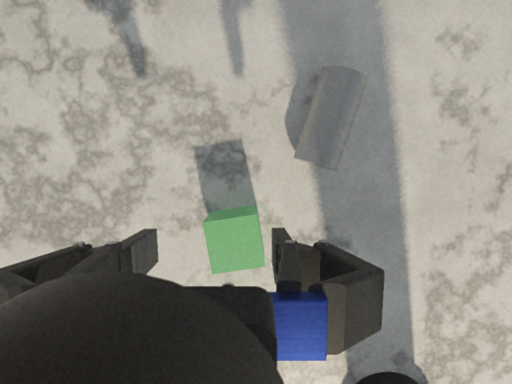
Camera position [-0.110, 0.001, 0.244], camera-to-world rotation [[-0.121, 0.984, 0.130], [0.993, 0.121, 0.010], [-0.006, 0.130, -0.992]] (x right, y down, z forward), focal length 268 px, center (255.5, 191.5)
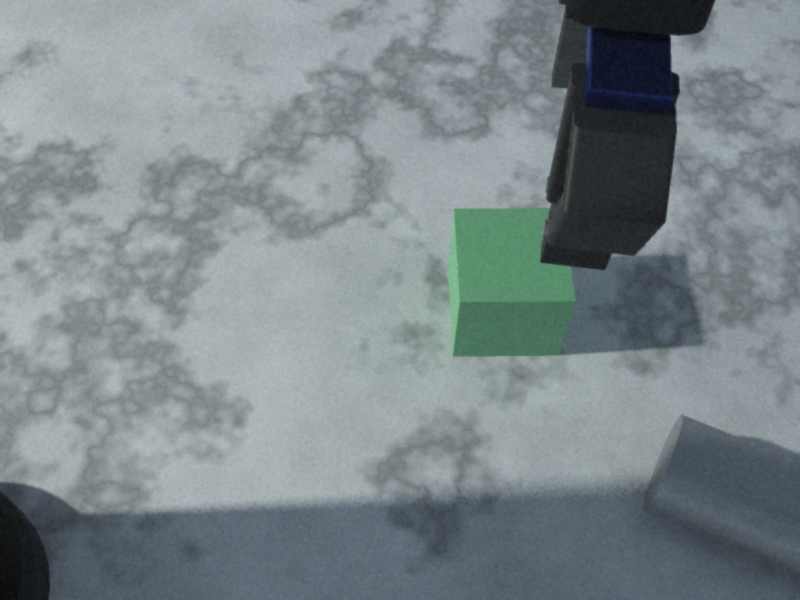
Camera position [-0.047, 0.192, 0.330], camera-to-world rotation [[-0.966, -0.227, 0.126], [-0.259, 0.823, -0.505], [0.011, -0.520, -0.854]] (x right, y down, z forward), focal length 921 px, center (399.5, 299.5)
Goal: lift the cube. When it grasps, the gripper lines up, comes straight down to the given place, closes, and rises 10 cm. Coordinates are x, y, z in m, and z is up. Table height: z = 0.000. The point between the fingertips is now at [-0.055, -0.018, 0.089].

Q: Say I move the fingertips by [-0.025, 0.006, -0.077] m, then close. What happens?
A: The fingers miss it, and close on air.

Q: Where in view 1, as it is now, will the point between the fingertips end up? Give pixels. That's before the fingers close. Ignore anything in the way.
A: [238, 189]

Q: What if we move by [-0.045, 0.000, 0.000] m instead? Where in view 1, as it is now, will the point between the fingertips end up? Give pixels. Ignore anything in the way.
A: [222, 170]

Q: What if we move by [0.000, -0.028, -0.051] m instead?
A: [189, 219]

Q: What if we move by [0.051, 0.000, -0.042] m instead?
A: [216, 290]

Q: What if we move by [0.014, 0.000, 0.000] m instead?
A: [212, 266]
